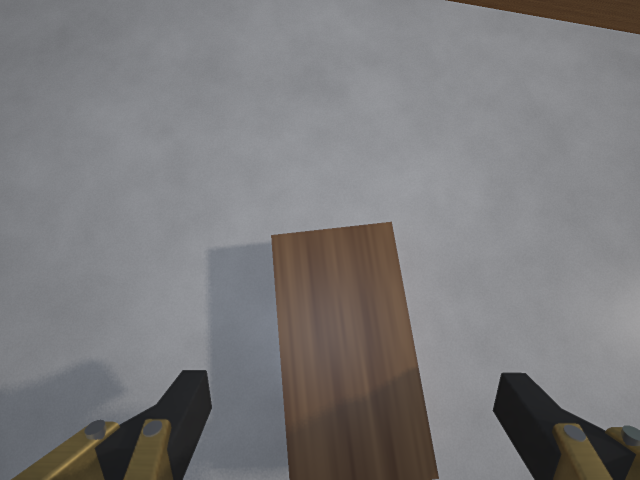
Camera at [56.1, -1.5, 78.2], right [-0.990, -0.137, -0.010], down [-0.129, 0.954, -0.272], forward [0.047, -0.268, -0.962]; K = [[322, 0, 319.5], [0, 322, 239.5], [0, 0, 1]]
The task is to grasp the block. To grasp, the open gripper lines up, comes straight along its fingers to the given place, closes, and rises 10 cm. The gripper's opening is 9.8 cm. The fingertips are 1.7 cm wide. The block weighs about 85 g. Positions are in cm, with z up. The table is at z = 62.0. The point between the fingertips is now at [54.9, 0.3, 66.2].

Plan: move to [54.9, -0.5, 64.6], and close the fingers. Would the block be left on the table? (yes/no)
no
